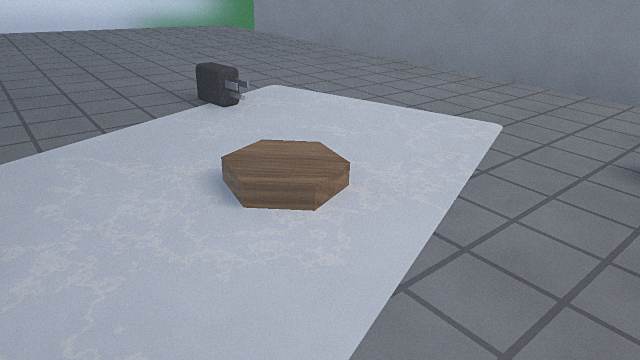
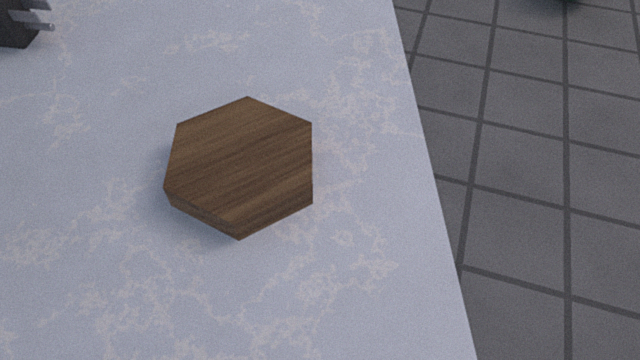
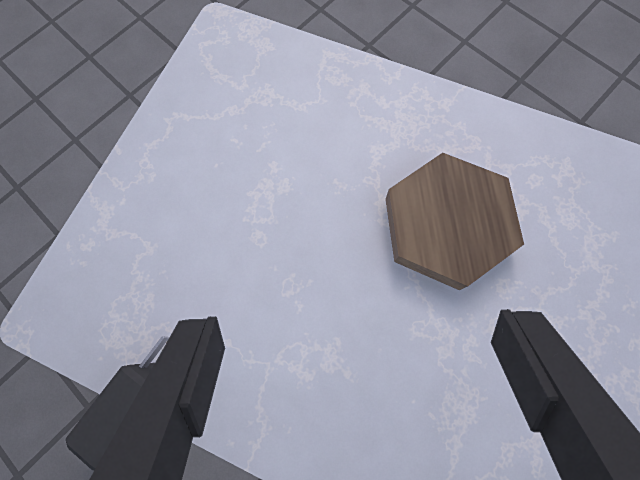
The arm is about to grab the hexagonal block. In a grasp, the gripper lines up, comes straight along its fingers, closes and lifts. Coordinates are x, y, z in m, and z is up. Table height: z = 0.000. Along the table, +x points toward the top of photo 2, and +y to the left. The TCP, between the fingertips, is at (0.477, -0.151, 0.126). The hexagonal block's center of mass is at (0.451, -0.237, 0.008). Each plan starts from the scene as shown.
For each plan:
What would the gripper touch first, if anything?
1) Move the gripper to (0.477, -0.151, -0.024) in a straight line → The table
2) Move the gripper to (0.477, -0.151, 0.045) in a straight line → Nothing
